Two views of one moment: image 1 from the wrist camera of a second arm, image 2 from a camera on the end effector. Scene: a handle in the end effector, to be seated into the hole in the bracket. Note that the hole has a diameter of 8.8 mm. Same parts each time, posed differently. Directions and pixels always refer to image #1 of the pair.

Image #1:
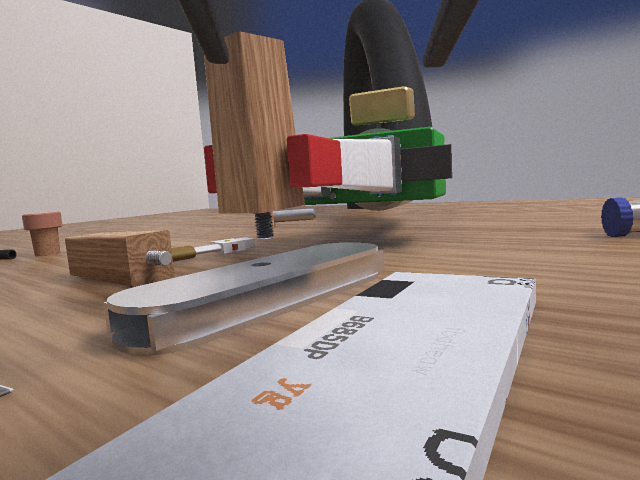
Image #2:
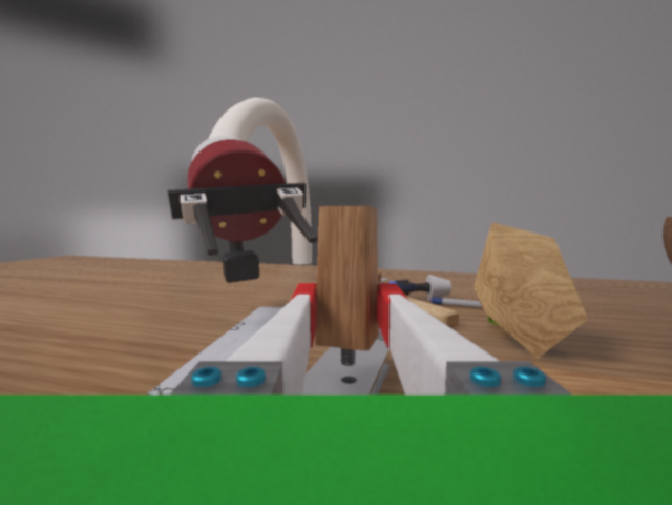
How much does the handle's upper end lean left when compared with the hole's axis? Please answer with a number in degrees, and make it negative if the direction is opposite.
1.5

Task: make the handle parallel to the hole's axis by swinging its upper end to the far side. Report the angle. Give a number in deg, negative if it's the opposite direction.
1.9

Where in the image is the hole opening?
(261, 264)

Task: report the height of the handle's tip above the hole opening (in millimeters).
10.9 mm

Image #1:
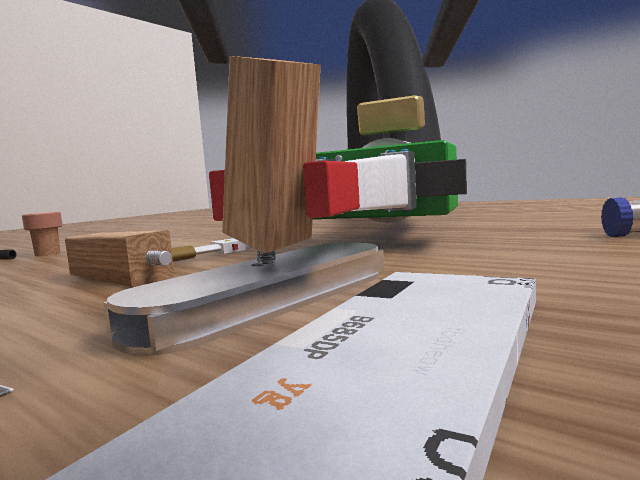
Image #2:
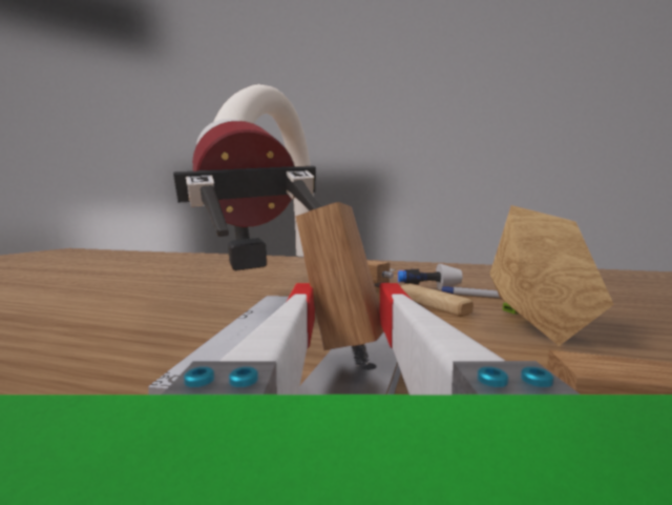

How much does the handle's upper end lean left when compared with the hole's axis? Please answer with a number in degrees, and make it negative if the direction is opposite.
-6.8

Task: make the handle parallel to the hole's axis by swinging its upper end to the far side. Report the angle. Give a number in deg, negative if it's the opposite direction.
16.4

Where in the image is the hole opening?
(261, 264)

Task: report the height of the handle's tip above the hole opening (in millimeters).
1.3 mm

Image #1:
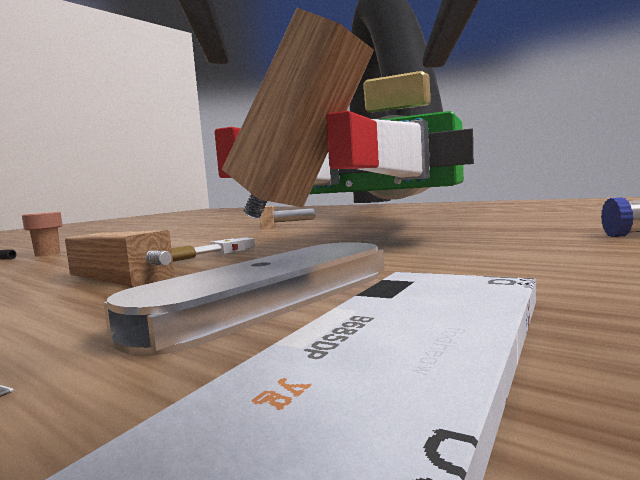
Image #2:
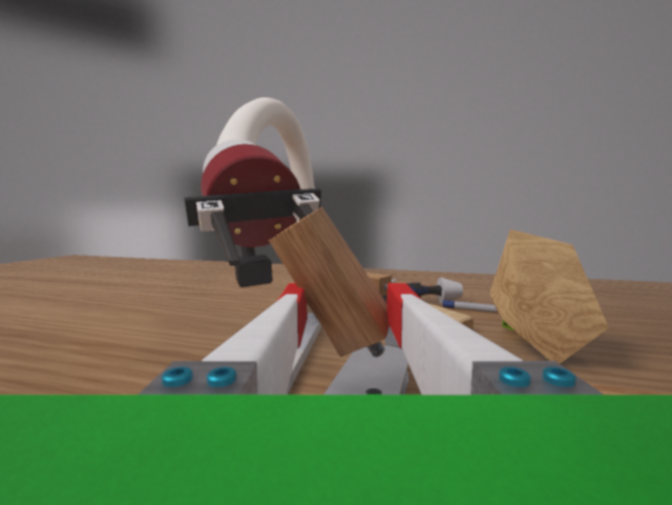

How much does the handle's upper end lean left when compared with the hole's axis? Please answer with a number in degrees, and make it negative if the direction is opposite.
-27.9

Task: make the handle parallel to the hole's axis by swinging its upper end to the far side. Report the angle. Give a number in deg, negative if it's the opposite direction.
16.2

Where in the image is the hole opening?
(261, 264)

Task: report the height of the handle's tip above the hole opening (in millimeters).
21.7 mm

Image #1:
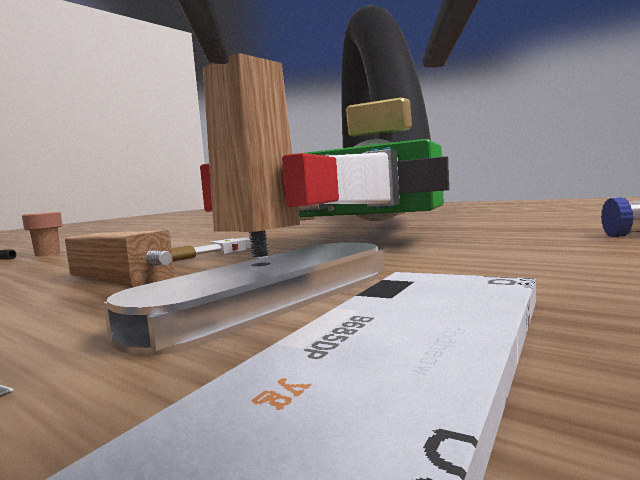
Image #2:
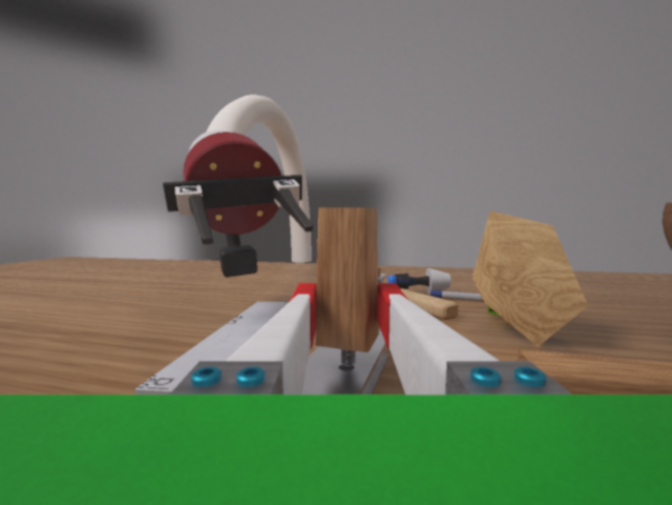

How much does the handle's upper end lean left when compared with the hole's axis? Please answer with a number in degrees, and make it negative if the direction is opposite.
0.1

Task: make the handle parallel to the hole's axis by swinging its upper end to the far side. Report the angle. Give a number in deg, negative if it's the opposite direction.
-1.1

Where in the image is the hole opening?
(261, 264)

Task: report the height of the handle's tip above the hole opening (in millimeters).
3.1 mm

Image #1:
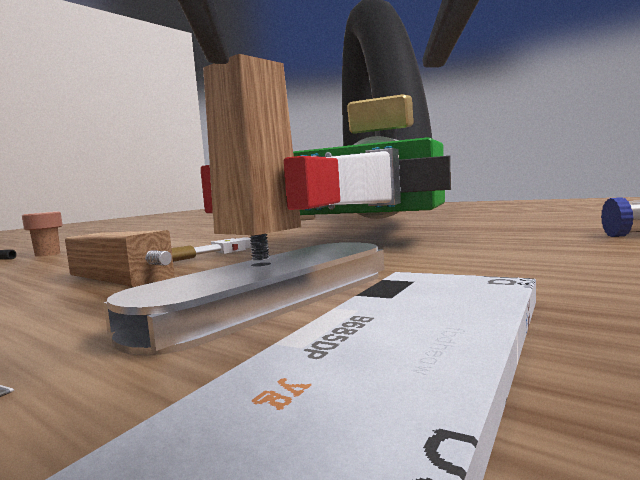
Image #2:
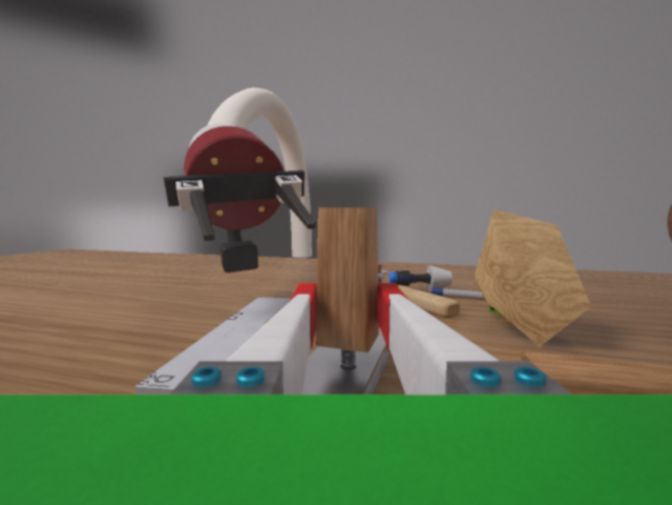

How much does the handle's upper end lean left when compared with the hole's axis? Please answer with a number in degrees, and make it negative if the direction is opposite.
0.0

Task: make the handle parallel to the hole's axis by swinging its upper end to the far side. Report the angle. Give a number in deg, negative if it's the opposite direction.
0.0

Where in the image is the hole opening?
(261, 264)

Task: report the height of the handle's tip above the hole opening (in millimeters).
2.2 mm
